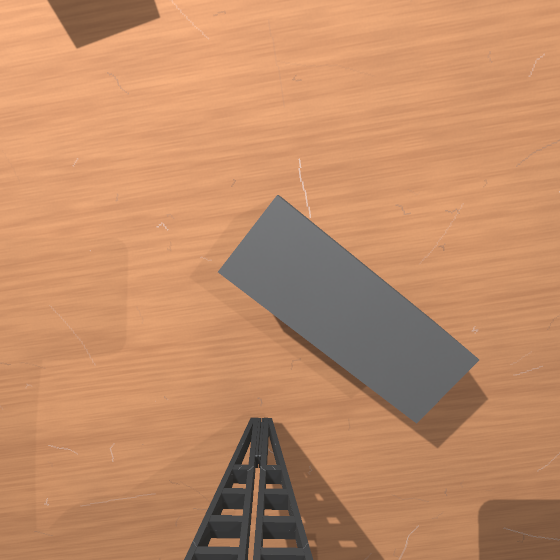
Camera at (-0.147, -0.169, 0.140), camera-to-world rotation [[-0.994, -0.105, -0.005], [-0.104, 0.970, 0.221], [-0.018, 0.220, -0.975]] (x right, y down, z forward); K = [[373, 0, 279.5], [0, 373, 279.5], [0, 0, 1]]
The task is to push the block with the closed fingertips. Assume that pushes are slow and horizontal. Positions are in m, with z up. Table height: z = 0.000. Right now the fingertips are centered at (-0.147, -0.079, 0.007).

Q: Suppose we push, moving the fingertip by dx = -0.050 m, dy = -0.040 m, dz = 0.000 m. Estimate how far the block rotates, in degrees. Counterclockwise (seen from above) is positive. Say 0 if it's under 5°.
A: 21

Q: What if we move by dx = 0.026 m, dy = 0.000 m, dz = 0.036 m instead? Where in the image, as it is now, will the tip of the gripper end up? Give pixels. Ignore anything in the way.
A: (169, 485)
